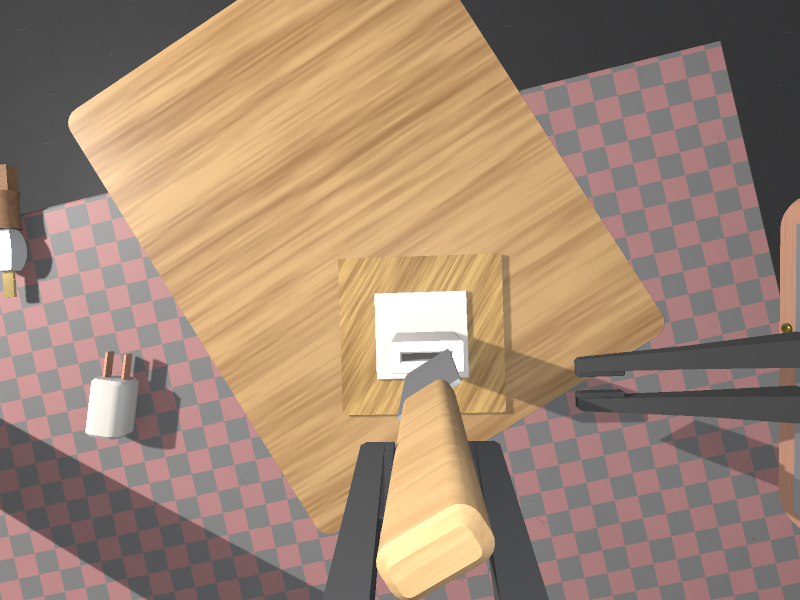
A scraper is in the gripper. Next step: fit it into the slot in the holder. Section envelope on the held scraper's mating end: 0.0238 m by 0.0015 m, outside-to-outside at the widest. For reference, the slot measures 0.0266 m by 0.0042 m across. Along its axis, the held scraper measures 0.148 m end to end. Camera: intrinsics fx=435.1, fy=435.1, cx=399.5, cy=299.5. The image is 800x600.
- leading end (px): (427, 361)
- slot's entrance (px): (426, 357)
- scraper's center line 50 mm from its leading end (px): (428, 387)
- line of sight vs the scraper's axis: 11 degrees
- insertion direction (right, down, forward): [0.04, 0.00, 1.00]
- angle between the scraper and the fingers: 25 degrees
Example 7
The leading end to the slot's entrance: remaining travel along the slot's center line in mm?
Hard to tell from nearly end-on: roughly 14 to 38 mm. A look from the side would settle it.
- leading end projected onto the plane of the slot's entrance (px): (426, 356)
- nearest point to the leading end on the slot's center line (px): (427, 362)
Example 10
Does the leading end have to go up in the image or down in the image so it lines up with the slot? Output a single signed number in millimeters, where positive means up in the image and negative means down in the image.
-0.3
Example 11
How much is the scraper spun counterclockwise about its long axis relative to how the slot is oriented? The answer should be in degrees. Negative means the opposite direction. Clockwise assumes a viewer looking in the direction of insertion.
31
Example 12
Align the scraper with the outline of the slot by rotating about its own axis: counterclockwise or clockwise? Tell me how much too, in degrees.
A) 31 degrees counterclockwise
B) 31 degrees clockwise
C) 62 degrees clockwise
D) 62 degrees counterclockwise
B
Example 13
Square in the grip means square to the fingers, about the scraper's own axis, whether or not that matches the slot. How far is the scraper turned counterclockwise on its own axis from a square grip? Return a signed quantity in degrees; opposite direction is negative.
31
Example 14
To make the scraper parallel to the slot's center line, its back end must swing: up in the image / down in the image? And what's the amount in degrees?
up, 2 degrees
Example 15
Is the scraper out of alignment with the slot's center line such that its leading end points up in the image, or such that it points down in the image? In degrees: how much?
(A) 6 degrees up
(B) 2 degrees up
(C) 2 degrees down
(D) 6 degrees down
B
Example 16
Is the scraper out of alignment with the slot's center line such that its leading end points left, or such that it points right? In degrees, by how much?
right, 1 degree
